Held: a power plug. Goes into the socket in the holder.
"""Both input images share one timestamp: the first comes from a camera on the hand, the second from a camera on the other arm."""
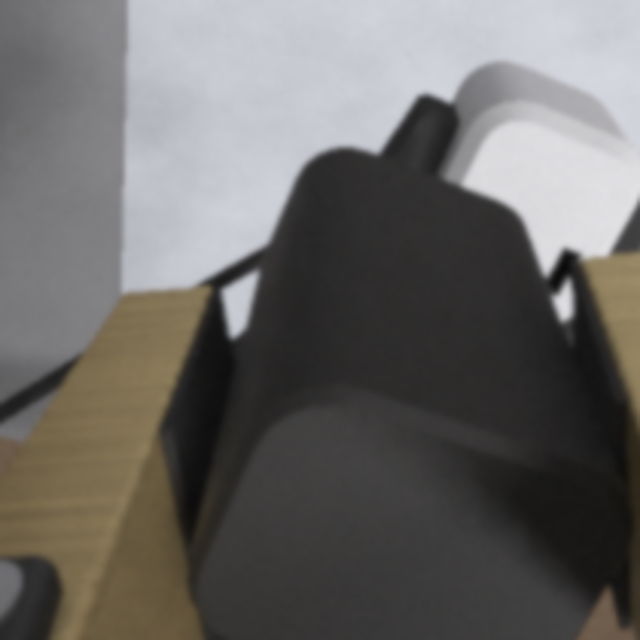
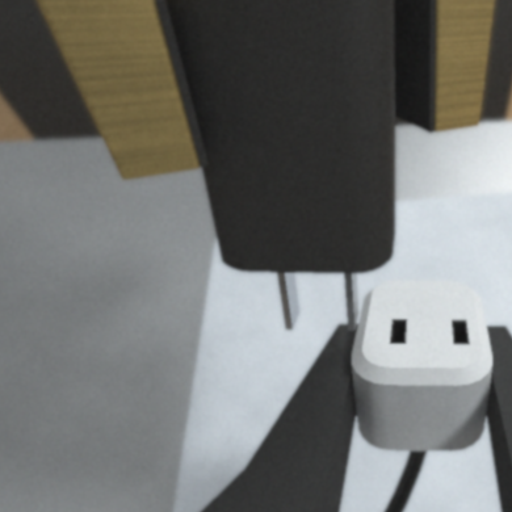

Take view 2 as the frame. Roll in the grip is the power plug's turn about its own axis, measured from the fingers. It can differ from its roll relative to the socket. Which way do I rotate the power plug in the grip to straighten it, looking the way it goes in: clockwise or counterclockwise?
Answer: counterclockwise
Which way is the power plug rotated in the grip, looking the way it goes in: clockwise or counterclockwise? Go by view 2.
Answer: clockwise
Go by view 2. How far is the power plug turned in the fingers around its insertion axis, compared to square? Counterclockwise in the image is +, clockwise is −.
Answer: -28°
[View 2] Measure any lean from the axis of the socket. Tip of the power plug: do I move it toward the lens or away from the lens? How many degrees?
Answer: Away from the lens, 2°
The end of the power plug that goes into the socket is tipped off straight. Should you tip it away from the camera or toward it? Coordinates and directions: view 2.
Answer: away
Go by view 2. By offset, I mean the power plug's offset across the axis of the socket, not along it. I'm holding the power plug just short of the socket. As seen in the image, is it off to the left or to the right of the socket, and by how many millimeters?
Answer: To the left, 22 mm
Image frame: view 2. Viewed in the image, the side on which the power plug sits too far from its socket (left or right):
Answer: Left
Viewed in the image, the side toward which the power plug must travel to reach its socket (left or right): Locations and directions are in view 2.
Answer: Right
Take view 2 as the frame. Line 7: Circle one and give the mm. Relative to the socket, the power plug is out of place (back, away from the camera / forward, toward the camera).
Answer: Back, away from the camera, 5 mm
